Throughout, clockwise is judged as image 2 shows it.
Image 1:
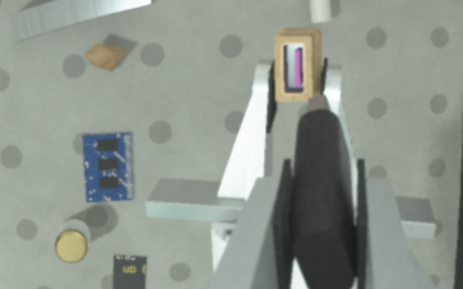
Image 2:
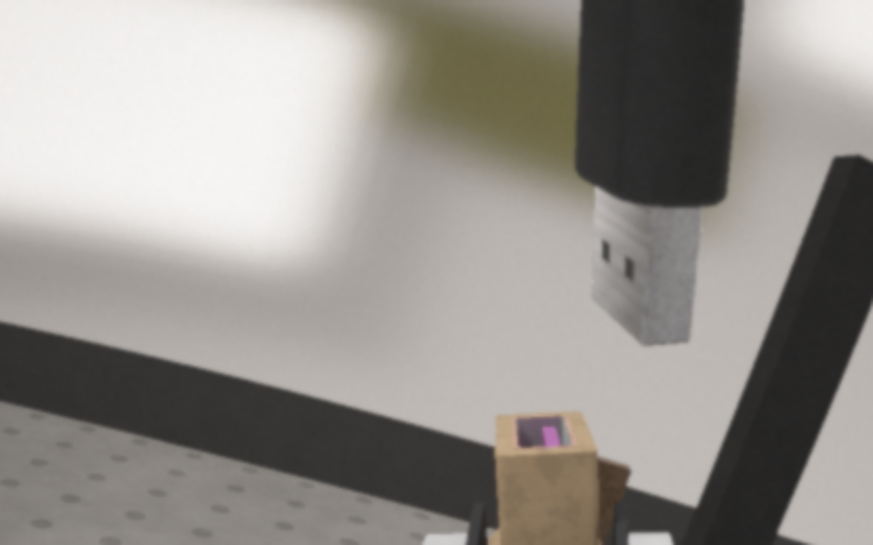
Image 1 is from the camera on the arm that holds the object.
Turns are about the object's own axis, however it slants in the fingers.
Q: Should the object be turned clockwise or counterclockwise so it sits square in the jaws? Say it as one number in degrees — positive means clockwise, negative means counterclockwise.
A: 15

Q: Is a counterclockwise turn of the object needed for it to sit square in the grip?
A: no
